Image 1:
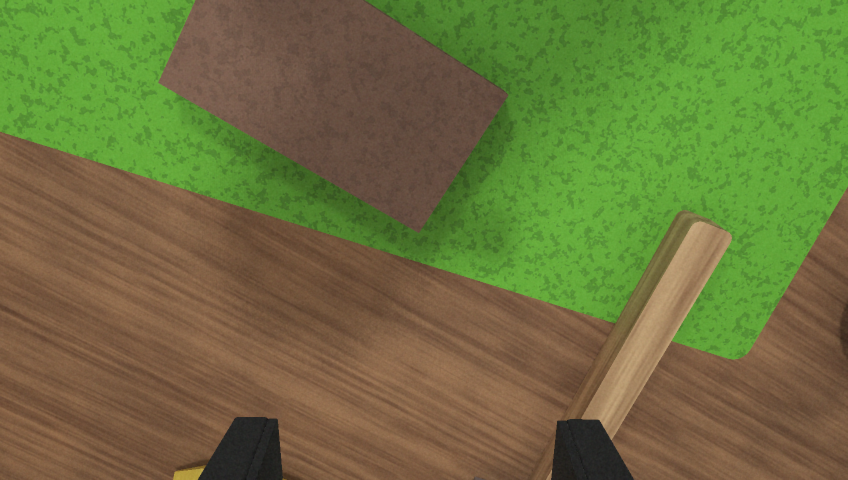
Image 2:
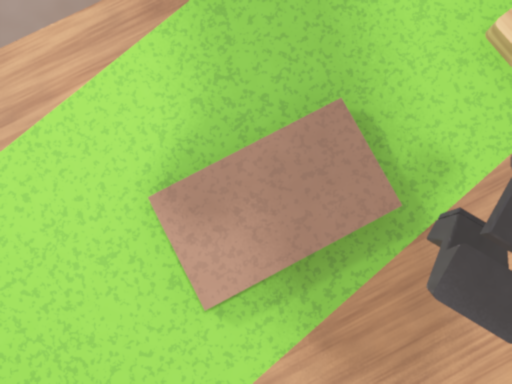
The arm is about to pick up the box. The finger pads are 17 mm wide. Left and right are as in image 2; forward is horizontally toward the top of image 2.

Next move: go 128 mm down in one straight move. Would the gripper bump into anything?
No
